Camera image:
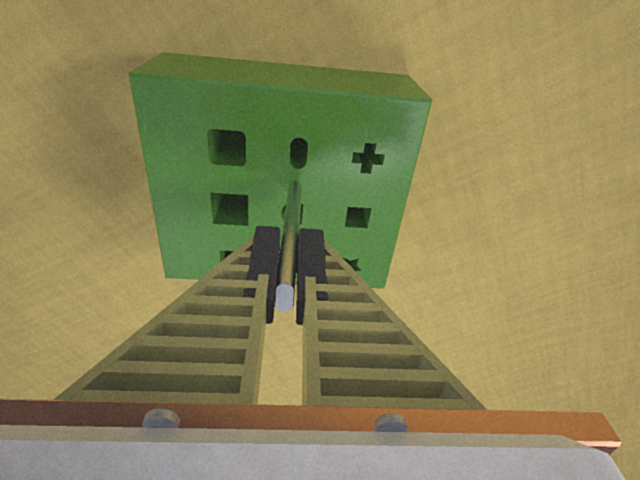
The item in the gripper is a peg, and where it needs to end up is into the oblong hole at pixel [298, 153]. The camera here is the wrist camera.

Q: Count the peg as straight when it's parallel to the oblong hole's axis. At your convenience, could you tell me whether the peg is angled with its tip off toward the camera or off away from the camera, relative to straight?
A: Toward
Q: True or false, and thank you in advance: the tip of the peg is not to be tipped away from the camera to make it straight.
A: False
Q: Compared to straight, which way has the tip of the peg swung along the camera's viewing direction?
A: Toward the camera
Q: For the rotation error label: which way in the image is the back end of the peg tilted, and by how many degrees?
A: Left, 2°
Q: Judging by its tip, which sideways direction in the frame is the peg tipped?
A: Right
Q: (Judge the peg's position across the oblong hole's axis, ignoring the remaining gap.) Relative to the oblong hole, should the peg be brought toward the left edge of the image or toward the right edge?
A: It should be brought toward the right edge.
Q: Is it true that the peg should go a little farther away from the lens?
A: No
